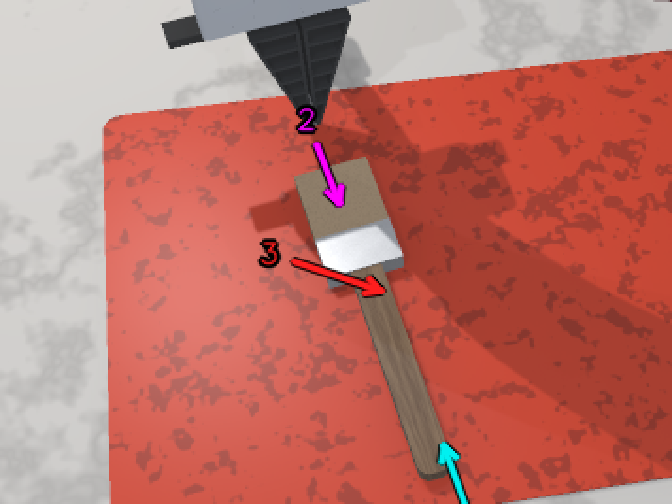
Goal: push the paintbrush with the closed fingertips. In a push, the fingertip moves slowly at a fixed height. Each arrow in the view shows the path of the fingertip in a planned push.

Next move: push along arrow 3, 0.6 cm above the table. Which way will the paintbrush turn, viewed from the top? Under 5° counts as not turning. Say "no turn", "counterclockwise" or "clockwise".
no turn
